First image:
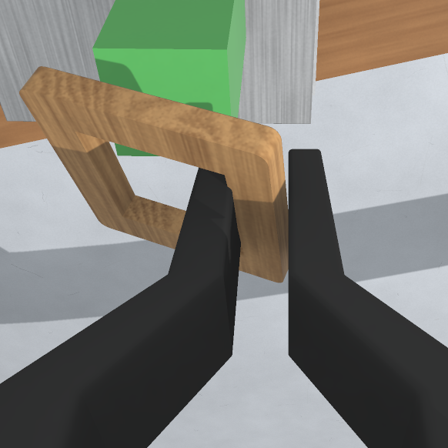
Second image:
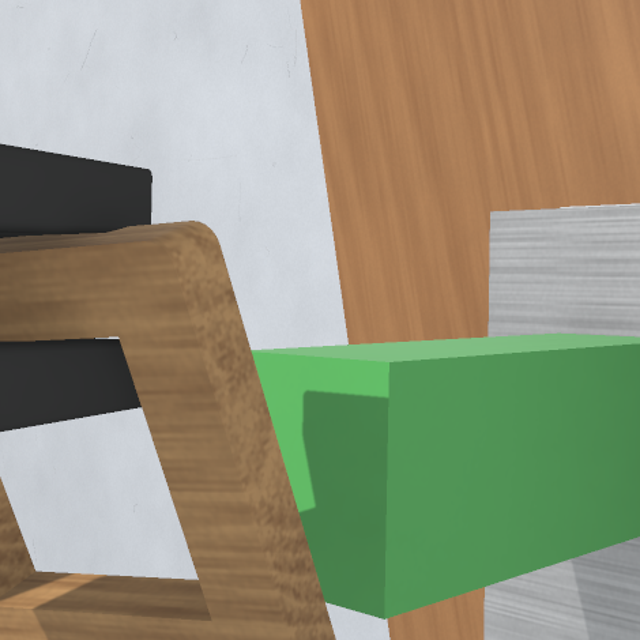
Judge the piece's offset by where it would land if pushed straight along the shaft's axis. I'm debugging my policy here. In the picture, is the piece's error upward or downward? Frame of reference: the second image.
Upward
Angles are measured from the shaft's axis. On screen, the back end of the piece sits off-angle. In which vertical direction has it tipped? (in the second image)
Down
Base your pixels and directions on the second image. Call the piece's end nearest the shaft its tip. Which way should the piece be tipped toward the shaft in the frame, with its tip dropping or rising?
dropping
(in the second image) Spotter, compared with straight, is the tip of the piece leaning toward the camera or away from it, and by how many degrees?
Away from the camera, 13°
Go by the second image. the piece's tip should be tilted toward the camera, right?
yes
